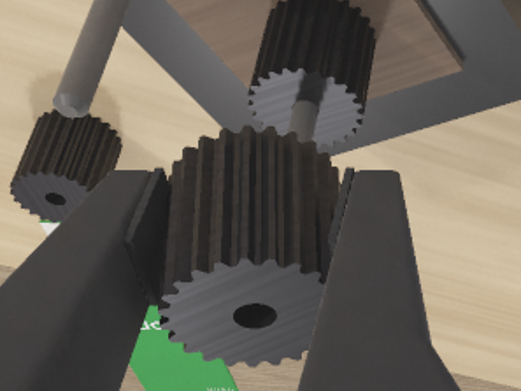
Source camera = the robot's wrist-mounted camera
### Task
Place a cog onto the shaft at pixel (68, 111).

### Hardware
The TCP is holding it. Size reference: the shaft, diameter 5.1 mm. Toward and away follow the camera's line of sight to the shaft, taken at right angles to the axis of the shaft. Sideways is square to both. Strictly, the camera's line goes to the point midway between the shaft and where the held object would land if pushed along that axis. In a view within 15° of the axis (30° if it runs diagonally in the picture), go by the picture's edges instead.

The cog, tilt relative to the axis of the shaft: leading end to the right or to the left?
left

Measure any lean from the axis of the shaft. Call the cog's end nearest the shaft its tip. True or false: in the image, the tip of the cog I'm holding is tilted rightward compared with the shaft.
False

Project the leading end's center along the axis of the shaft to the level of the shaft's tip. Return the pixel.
(271, 123)

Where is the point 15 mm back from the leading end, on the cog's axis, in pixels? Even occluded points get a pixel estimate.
(255, 265)

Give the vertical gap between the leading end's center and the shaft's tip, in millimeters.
12.1

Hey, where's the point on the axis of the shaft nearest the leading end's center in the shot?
(43, 173)

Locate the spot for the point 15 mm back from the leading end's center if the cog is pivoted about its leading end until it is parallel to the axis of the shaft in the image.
(236, 269)

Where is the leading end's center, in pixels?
(256, 184)

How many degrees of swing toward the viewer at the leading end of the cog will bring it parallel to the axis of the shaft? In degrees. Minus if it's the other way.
7

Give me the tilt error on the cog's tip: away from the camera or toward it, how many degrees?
Away from the camera, 7°
